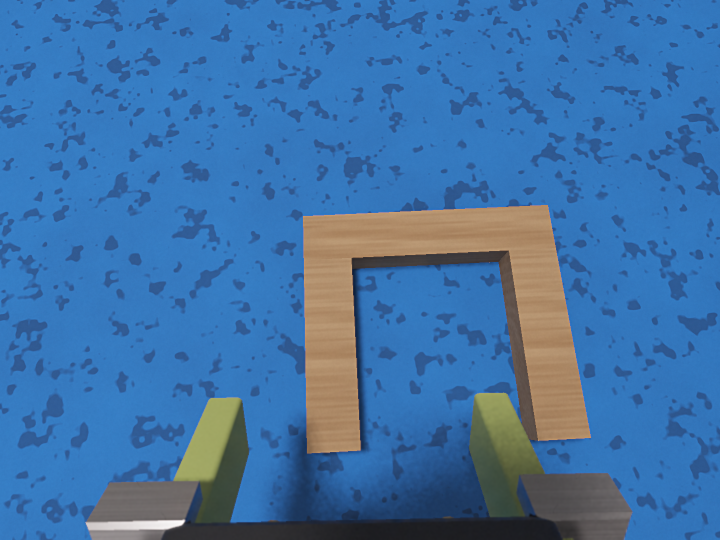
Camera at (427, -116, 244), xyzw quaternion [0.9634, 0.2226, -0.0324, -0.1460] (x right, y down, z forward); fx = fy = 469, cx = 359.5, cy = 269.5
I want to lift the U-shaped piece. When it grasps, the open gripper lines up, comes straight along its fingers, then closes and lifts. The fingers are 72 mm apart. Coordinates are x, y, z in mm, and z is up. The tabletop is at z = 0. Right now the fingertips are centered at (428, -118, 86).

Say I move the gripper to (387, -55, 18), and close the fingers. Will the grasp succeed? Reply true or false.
true

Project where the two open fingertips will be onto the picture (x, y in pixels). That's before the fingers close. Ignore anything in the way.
(269, 268) and (412, 265)

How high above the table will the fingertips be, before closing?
18 mm
